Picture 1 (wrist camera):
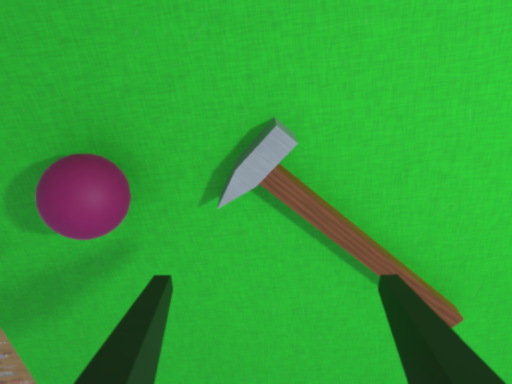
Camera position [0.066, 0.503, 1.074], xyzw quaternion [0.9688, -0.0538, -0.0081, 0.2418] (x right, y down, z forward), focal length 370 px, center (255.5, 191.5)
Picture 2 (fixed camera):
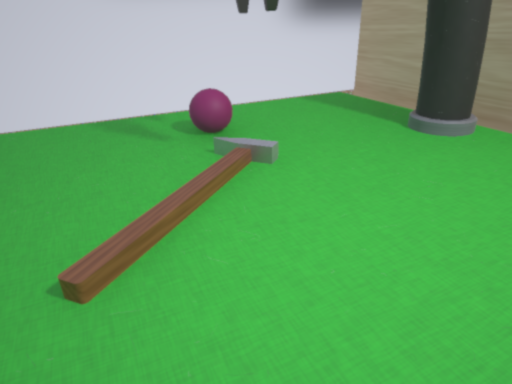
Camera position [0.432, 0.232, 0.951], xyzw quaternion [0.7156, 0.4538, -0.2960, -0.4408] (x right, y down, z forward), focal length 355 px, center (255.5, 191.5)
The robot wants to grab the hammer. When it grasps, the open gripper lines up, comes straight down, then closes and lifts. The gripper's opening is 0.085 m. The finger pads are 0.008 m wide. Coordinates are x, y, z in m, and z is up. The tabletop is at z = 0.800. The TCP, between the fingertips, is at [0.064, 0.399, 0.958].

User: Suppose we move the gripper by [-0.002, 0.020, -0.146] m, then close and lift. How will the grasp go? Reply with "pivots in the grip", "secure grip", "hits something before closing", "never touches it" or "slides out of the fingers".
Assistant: slides out of the fingers

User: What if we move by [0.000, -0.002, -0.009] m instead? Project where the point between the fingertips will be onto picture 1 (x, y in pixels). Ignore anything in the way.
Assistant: [275, 271]

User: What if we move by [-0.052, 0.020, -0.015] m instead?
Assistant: [148, 231]
